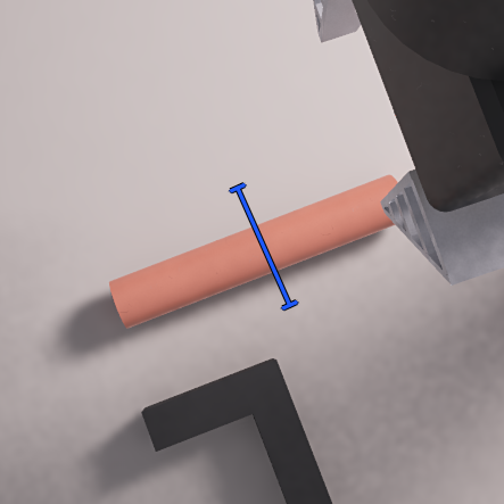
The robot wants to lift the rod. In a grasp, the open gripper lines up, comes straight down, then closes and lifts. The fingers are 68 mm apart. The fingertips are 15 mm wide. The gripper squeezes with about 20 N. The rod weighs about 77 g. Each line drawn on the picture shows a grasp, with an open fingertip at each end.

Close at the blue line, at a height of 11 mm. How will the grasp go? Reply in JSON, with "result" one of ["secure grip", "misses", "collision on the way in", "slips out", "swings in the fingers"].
{"result": "secure grip"}
